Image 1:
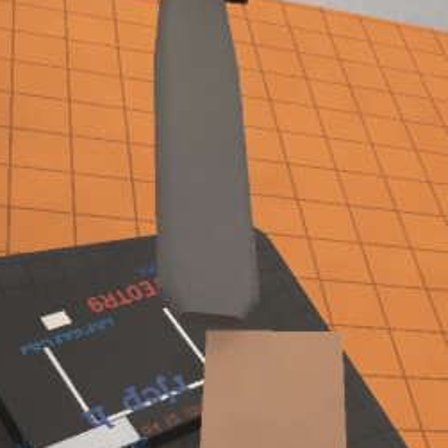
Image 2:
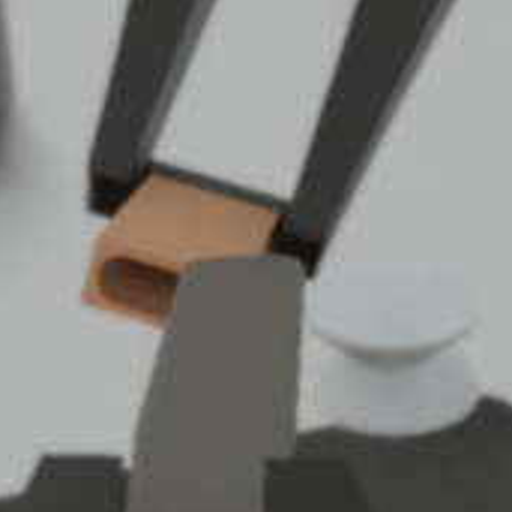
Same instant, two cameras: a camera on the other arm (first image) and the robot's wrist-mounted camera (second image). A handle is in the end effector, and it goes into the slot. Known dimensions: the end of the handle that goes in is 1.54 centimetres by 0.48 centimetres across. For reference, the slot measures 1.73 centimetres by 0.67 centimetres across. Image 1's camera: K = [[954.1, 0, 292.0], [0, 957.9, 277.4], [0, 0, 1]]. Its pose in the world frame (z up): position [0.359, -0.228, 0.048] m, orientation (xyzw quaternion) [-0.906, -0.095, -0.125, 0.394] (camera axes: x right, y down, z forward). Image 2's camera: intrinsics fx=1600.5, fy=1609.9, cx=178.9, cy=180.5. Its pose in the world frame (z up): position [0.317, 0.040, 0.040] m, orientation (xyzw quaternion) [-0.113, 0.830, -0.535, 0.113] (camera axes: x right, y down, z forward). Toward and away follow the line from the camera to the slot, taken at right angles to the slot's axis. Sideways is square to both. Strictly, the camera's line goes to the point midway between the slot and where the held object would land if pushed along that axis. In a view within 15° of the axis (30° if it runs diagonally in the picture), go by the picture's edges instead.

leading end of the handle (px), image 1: (210, 319)
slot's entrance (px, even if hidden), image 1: (274, 347)
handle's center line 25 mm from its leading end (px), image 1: (203, 186)
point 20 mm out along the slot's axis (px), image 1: (275, 239)
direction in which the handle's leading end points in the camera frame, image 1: [0.09, 0.82, -0.57]
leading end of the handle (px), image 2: (244, 266)
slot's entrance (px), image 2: (161, 293)
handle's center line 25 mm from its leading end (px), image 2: (232, 335)
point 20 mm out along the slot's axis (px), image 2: (128, 343)
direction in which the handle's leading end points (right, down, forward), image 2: [0.09, -0.25, 0.96]
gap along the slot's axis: 0.6 mm
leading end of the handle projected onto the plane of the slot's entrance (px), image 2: (244, 265)
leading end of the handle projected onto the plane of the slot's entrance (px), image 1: (210, 322)
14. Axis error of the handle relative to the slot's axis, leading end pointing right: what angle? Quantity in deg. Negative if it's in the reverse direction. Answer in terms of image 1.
+5
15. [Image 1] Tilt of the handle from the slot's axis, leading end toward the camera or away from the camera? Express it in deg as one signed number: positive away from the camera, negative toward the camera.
-1
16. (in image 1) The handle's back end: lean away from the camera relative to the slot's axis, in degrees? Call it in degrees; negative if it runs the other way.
+1
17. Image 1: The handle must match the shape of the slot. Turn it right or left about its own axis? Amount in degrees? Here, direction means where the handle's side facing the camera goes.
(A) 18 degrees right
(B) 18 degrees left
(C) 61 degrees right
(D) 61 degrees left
B
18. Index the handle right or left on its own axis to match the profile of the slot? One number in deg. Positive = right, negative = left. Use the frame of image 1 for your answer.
-18
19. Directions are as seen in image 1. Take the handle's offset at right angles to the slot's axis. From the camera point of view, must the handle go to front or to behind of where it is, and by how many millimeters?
To behind, 6.5 mm
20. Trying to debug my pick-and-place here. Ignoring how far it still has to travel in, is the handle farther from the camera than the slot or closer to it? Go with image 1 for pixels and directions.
Closer
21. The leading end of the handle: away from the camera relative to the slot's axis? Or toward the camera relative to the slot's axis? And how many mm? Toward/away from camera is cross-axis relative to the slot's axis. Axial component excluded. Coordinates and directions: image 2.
8.9 mm toward
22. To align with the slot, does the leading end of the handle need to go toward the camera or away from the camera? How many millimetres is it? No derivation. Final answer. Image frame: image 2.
8.9 mm away
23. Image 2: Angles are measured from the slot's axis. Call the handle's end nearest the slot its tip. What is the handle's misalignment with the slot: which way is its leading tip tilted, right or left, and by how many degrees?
Left, 5 degrees
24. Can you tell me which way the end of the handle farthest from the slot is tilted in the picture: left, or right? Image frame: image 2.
Right
